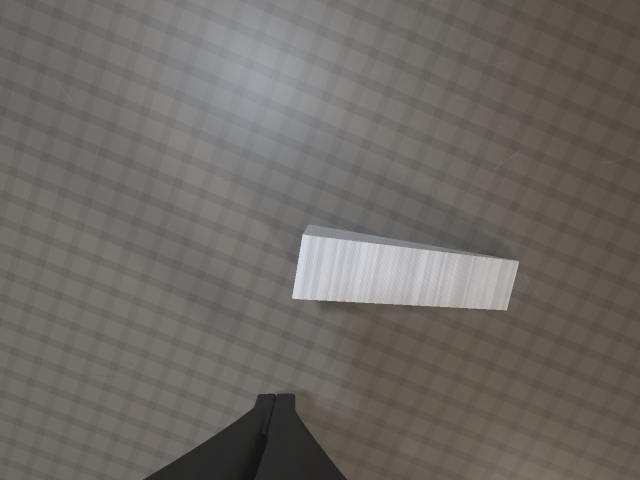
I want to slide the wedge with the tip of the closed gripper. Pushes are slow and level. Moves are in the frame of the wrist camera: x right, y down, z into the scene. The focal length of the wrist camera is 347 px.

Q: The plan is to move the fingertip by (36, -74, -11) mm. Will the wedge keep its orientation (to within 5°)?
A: No.

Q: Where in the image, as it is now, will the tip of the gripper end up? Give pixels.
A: (362, 243)

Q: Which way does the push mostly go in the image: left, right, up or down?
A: up

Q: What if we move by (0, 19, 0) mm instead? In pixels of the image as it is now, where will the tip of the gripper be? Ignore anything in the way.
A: (277, 455)

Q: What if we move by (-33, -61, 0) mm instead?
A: (202, 273)

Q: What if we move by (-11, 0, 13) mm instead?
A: (258, 397)

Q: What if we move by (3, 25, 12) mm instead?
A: (286, 453)

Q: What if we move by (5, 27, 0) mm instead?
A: (287, 473)

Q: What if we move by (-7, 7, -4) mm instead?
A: (260, 431)
